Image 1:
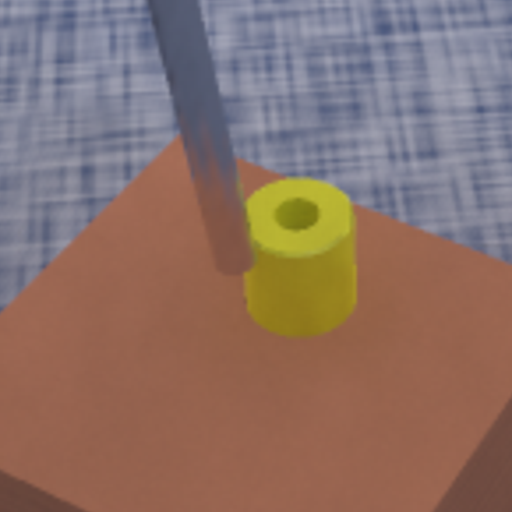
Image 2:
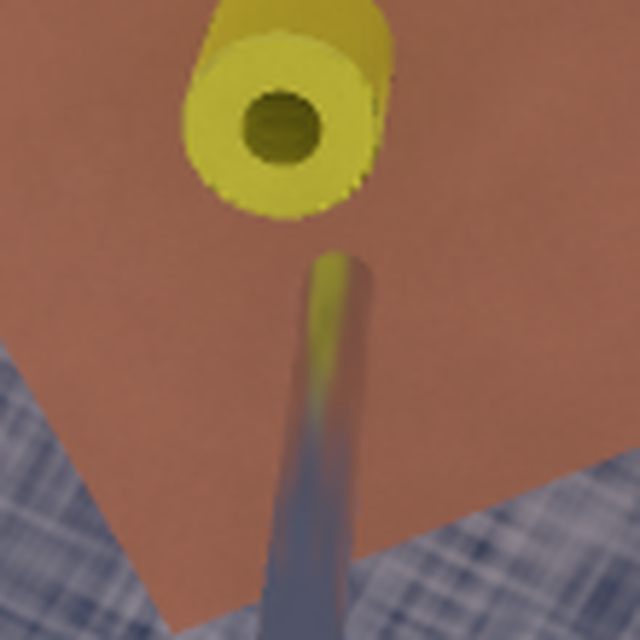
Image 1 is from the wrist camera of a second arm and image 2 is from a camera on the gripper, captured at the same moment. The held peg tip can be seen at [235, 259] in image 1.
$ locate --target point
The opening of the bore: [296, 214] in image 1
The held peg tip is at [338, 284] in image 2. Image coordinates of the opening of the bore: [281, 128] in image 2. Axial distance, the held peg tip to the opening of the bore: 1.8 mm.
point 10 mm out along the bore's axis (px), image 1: [293, 149]
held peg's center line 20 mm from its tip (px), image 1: [204, 133]
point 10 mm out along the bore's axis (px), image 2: [266, 189]
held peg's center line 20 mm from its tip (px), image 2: [320, 461]
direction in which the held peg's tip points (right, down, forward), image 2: [-0.01, -0.45, 0.89]
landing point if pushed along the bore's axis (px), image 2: [340, 272]
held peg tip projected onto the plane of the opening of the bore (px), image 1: [236, 270]

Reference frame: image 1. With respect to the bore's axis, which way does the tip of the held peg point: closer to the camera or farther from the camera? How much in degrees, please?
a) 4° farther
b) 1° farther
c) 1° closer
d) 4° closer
a

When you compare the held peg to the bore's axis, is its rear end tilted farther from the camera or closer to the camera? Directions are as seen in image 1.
closer

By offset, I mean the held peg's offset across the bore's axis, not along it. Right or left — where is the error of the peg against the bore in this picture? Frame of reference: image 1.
Left

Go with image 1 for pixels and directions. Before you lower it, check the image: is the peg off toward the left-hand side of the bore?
Yes

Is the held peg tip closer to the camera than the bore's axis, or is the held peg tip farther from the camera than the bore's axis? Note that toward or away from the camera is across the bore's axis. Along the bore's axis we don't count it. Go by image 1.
closer

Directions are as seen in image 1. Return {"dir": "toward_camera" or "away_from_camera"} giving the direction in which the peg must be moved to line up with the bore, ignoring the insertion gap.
{"dir": "away_from_camera"}

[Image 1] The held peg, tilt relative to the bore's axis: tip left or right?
right

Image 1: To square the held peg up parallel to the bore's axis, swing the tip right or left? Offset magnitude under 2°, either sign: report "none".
left
